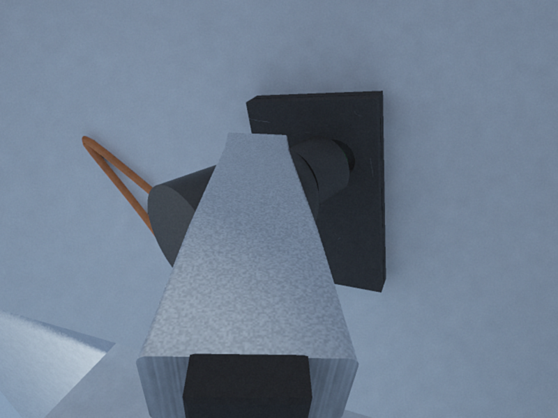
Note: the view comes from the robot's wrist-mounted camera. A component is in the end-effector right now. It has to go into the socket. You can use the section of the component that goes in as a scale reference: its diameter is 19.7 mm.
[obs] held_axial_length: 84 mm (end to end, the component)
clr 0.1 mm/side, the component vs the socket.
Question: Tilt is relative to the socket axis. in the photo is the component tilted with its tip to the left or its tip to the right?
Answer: right
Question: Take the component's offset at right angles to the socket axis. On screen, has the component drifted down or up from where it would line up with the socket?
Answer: Up
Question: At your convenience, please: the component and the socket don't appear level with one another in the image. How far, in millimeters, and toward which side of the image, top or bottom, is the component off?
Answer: Toward the top, 1.7 mm
